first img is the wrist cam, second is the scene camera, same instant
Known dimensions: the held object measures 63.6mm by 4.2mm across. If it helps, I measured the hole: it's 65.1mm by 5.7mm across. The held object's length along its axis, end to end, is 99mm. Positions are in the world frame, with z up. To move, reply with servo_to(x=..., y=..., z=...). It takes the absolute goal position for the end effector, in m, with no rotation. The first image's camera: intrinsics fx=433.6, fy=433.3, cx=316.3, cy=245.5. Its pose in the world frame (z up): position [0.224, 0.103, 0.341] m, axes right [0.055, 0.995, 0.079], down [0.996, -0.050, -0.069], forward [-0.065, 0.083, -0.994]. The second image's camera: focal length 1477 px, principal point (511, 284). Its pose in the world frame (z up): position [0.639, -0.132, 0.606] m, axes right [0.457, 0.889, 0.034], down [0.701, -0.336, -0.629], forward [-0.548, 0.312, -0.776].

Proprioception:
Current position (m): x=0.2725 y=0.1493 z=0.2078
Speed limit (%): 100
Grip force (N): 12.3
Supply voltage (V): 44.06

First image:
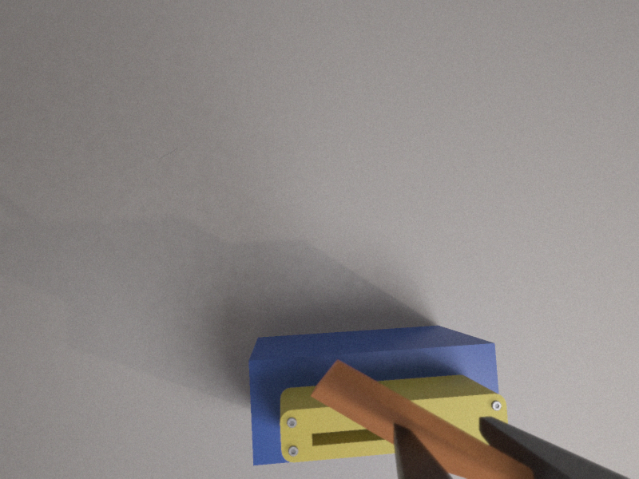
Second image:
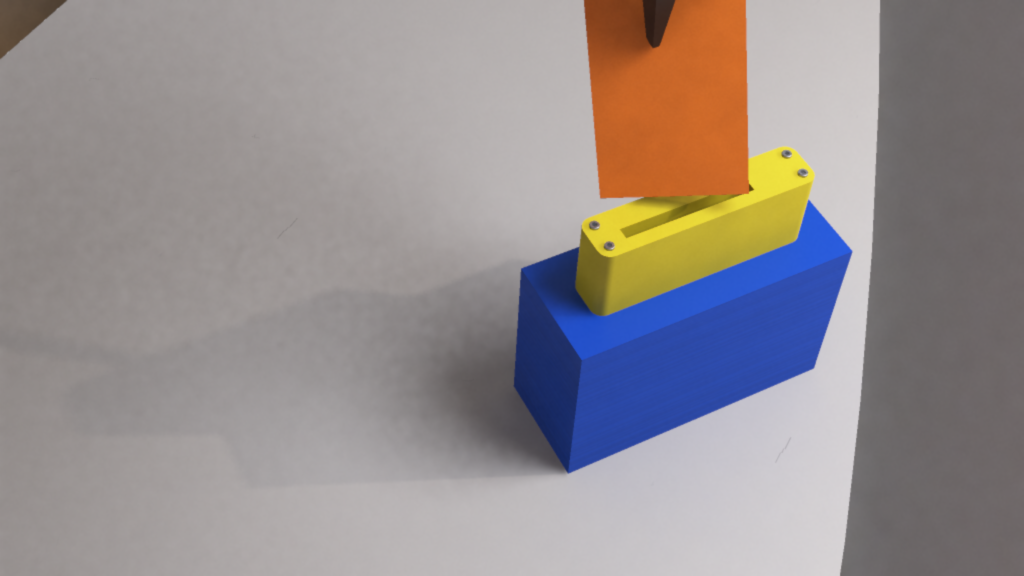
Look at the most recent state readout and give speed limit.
100%

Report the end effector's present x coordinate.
0.2725 m
